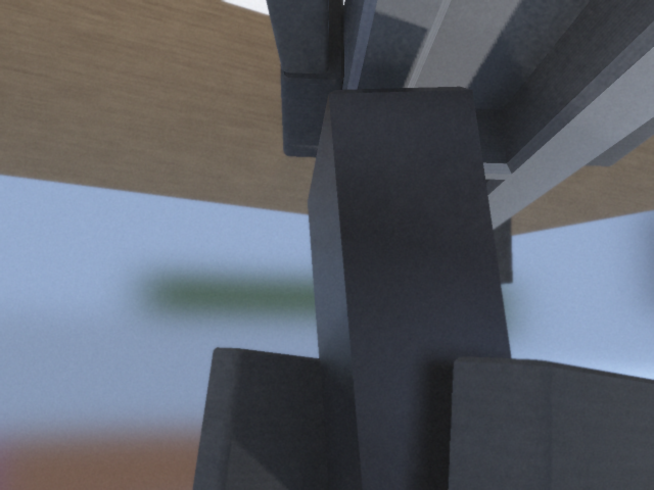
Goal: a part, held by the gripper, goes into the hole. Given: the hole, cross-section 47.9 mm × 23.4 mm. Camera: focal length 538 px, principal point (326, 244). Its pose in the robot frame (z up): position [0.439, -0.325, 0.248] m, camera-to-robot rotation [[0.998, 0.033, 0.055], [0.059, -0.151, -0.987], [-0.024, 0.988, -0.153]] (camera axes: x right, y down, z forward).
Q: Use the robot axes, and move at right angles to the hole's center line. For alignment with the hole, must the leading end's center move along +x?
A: Yes
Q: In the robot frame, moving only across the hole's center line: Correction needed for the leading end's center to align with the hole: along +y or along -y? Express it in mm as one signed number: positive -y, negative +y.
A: -5
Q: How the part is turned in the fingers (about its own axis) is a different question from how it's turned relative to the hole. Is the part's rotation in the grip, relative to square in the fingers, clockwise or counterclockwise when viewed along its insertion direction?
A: Counterclockwise
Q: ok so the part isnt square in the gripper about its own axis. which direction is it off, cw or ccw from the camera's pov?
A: ccw
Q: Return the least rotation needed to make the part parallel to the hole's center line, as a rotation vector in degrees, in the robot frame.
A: [-1, -5, 0]
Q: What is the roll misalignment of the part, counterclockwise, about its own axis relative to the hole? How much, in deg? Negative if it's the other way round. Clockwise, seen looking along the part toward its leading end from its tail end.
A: -2
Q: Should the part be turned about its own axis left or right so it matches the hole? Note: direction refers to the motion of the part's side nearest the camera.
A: Left
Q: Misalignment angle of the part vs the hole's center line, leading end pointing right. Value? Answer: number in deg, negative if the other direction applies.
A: -5
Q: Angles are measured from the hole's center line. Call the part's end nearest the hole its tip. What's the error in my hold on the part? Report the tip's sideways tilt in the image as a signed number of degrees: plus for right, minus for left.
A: -5°
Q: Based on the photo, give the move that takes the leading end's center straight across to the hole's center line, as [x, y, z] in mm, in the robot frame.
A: [17.0, 4.7, -0.6]
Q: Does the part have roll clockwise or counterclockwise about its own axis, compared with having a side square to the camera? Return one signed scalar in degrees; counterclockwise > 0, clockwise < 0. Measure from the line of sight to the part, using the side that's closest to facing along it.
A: -12
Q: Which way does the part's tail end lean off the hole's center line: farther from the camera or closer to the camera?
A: Farther
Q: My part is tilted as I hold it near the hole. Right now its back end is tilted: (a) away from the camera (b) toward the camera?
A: a
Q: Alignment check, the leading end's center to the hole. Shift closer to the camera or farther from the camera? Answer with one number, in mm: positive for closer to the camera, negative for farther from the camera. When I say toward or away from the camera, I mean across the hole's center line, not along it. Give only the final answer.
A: 0
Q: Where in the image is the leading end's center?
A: (369, 153)
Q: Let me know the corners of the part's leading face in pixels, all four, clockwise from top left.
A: (335, 89), (460, 86), (389, 191), (312, 194)
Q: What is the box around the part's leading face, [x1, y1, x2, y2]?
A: [312, 86, 460, 194]
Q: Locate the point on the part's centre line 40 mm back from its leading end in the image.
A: (398, 437)
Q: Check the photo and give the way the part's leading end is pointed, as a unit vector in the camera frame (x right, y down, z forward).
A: [-0.08, -0.98, 0.20]
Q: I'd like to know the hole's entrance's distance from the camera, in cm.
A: 8.3 cm
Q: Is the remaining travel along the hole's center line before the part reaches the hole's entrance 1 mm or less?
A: No
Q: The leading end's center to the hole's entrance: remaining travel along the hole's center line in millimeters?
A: 5 mm
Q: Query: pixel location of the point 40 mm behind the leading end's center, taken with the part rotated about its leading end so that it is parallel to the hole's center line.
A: (372, 438)
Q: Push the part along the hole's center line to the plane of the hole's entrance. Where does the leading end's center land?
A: (369, 119)
